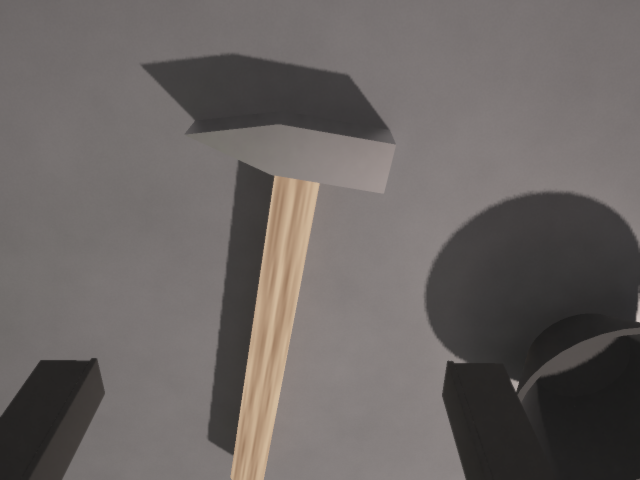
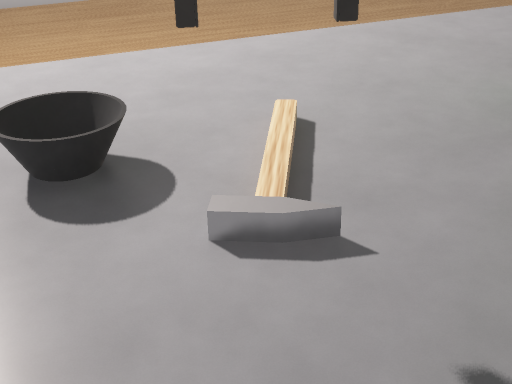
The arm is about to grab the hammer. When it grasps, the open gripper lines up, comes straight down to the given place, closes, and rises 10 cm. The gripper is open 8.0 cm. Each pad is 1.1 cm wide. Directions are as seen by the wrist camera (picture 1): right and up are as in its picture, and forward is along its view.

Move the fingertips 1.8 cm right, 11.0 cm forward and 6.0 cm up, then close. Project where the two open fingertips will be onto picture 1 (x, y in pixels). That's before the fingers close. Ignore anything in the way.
(246, 174) and (427, 176)

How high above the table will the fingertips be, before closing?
0.7 cm

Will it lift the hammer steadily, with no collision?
Yes

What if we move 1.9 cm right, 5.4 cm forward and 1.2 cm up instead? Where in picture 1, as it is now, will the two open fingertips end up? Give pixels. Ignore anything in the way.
(225, 298) and (463, 299)

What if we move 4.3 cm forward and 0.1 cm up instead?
(157, 337) and (412, 339)

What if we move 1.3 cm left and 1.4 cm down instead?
(47, 433) and (389, 436)

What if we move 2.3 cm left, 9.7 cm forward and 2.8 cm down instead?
(142, 384) and (334, 385)

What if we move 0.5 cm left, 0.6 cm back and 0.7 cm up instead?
(69, 348) and (428, 351)

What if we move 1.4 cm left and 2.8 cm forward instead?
(93, 350) and (374, 352)
